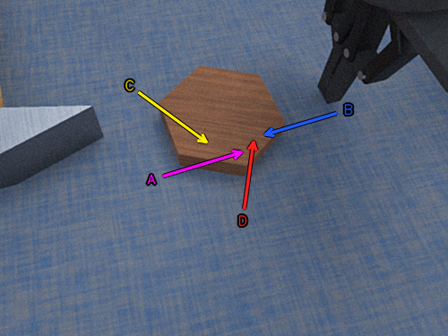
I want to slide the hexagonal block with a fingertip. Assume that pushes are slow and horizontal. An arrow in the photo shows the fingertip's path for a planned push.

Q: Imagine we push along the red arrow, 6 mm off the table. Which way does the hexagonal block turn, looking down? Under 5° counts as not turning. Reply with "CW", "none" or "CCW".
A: CCW
